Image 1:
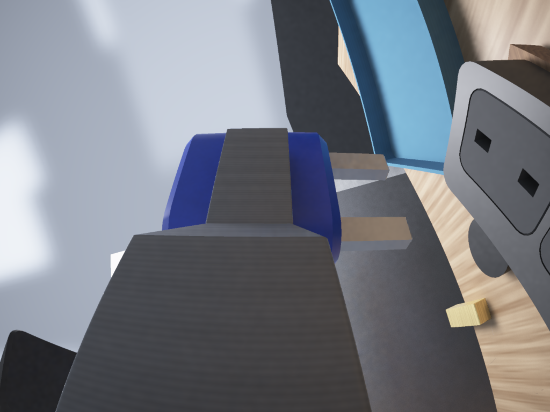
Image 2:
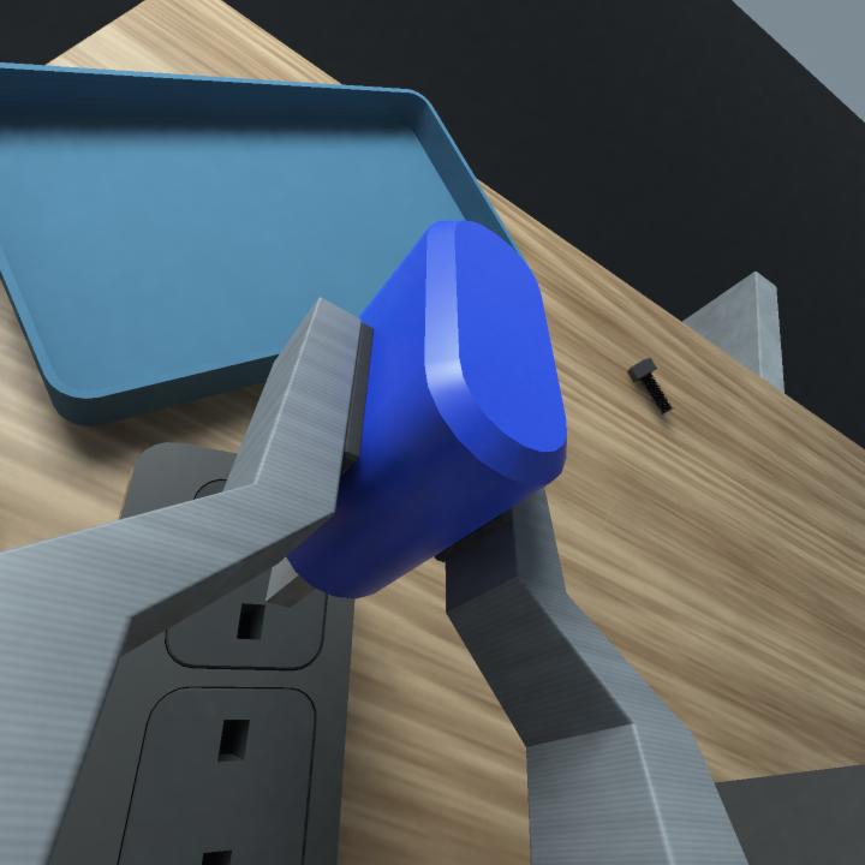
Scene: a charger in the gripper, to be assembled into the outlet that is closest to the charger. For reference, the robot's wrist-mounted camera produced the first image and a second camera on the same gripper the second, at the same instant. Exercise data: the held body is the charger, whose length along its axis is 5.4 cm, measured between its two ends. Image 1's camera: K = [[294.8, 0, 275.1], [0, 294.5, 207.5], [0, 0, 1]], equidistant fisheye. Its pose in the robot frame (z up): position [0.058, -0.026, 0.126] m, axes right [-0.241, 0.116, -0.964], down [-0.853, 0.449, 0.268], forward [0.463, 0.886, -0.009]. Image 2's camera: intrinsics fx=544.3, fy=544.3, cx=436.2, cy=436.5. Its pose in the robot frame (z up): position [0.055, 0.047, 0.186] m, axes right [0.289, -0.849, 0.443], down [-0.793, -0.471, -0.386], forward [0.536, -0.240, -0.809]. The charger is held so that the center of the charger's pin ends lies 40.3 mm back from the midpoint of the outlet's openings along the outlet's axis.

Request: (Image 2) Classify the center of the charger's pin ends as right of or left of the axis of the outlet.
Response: Left

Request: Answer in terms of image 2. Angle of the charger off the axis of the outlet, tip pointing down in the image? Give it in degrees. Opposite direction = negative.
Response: 11

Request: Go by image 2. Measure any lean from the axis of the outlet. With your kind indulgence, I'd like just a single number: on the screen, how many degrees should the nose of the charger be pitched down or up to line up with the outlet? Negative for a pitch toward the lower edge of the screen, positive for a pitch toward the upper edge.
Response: +11°

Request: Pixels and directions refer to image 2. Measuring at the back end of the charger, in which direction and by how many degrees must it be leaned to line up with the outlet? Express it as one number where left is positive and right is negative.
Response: +11°

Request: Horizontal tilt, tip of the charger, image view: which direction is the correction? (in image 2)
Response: Right

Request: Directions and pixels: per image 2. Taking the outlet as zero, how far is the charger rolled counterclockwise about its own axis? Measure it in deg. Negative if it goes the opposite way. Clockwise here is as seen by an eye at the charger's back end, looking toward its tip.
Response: -7

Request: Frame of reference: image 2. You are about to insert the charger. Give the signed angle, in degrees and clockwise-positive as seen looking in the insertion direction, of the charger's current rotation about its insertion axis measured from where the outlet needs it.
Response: +7°
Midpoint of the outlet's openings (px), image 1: (504, 160)
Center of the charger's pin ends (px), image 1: (396, 197)
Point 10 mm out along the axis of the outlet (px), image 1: (483, 166)
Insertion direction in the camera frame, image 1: [0.96, -0.27, 0.01]
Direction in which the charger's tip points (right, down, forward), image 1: [1.00, 0.00, 0.00]
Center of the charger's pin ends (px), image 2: (292, 524)
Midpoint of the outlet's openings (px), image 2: (258, 571)
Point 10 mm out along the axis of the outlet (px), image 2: (266, 562)
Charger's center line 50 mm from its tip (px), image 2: (484, 341)
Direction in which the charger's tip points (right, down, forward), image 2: [-0.59, 0.51, 0.62]
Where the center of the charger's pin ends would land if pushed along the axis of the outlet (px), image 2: (251, 569)
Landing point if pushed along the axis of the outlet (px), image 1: (502, 163)
